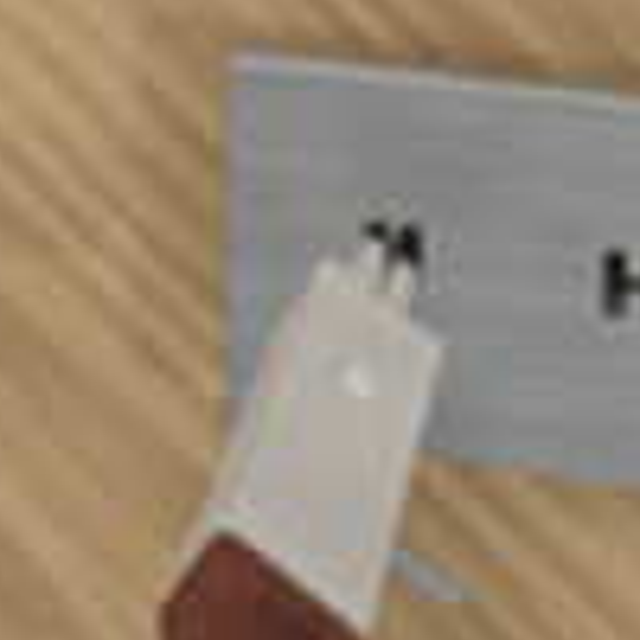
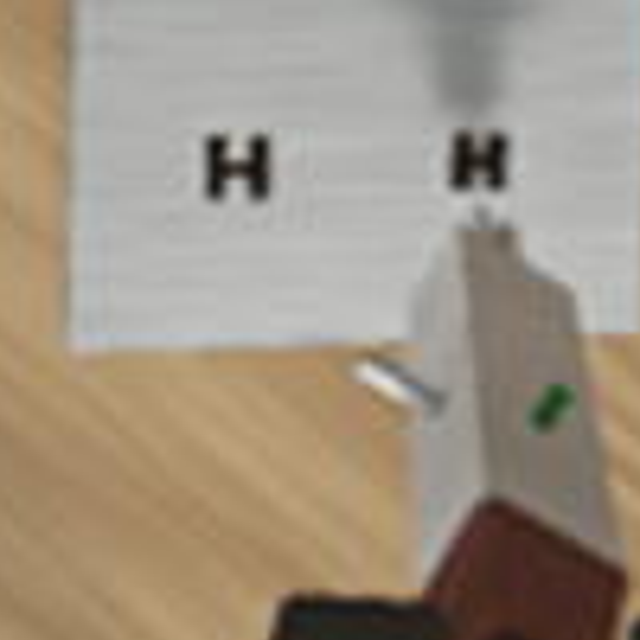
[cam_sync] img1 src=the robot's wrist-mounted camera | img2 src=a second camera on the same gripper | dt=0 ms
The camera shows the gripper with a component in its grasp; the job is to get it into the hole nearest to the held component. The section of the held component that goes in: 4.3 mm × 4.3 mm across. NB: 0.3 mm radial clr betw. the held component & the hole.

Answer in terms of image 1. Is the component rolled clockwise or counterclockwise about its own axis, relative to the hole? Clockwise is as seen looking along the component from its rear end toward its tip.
Clockwise
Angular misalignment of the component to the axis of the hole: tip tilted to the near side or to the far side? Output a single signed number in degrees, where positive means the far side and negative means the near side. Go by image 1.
0
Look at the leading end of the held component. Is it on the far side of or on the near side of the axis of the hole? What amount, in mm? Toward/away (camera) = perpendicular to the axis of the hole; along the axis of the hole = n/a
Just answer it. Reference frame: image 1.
2.2 mm to the near side
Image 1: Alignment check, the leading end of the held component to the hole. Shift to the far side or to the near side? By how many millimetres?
2.2 mm to the far side
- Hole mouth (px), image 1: [392, 253]
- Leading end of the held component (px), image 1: [380, 274]
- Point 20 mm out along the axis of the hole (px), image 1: [349, 384]
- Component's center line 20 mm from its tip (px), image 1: [333, 414]
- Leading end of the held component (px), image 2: [482, 236]
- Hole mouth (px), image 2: [479, 161]
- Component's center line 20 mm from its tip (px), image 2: [498, 375]
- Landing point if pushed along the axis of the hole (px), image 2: [476, 189]
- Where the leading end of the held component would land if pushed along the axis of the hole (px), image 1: [395, 226]
